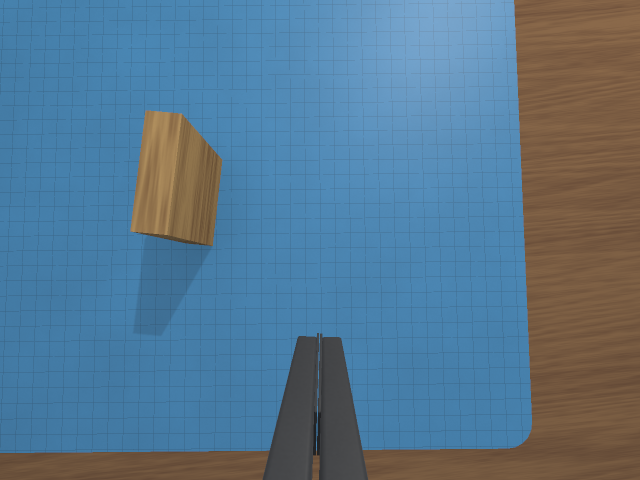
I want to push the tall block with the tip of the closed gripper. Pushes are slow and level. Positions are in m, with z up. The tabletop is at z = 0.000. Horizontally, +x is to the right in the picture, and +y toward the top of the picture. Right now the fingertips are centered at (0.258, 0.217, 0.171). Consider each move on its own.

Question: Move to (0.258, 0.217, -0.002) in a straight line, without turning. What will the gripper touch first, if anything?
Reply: The table

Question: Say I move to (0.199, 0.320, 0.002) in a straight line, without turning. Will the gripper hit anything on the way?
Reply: Yes

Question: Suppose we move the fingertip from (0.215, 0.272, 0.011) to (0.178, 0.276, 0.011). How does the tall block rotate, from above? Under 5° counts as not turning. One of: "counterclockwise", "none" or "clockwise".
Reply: clockwise

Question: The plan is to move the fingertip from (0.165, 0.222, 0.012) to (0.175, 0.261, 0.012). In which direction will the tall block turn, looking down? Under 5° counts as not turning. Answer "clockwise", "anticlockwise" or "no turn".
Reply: no turn

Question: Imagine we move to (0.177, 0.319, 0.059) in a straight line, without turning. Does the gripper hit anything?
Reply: Yes.
